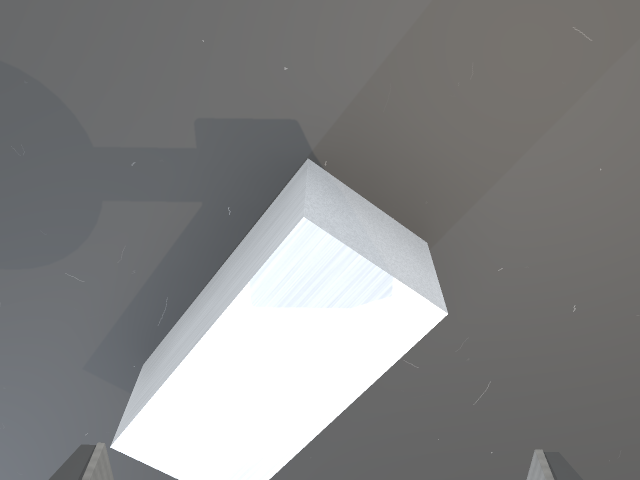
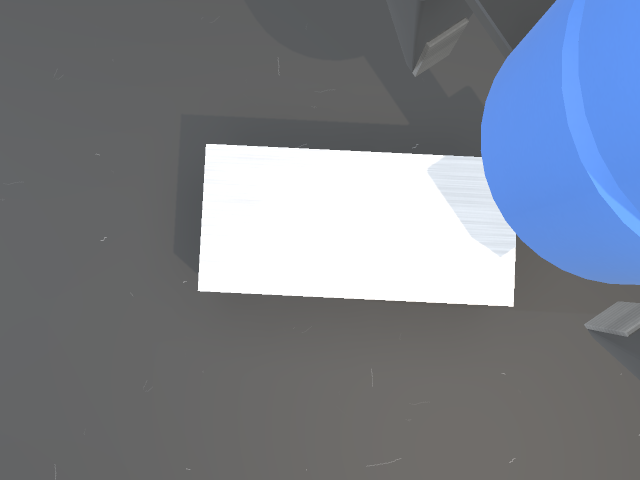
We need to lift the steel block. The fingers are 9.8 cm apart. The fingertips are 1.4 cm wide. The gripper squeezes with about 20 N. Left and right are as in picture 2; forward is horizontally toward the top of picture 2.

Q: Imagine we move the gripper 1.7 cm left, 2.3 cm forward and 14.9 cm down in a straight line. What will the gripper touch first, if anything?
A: The steel block
